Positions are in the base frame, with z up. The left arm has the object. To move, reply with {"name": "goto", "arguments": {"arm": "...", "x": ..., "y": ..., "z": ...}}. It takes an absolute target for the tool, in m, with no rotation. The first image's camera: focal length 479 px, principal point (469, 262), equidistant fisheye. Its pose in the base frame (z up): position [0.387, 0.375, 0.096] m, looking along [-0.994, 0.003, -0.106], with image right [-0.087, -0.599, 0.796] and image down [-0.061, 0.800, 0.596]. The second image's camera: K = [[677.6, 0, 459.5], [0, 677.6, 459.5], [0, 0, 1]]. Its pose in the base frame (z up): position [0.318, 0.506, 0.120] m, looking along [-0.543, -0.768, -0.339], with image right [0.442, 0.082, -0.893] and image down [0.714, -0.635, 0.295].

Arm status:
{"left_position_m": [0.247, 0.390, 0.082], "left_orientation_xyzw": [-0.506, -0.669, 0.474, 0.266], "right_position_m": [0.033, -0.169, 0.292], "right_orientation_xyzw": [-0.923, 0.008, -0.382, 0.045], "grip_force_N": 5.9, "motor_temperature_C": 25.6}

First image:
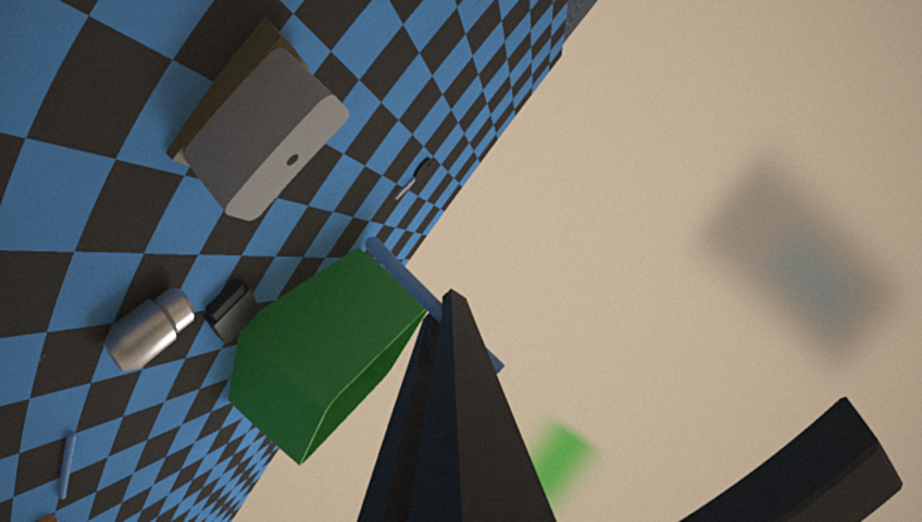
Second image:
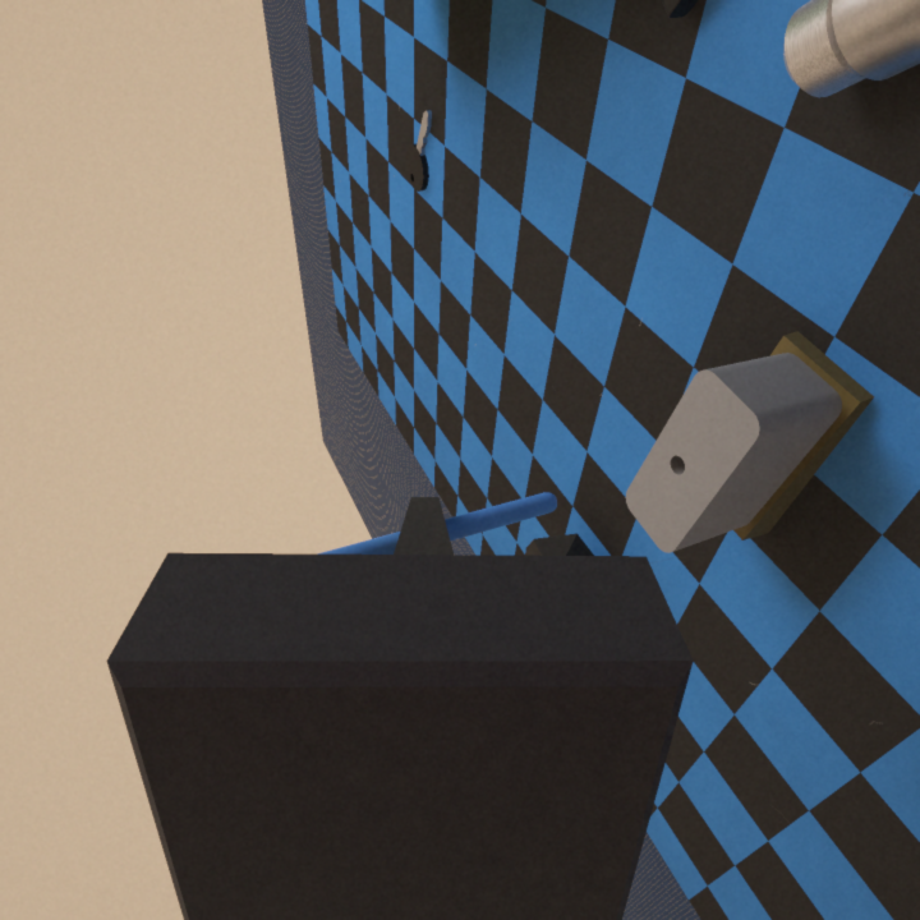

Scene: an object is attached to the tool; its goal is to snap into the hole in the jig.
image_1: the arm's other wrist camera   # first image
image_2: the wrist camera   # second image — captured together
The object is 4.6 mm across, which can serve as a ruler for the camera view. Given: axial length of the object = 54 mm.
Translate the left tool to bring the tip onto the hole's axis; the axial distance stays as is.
{"name": "goto", "arguments": {"arm": "left", "x": 0.247, "y": 0.390, "z": 0.082}}
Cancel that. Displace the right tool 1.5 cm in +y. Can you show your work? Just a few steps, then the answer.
Now at [0.033, -0.169, 0.292]
Move by [0.000, 0.015, 0.000]
x: 0.033 + 0.000 = 0.033
y: -0.169 + 0.015 = -0.154
z: 0.292 + 0.000 = 0.292
Answer: {"name": "goto", "arguments": {"arm": "right", "x": 0.033, "y": -0.154, "z": 0.292}}
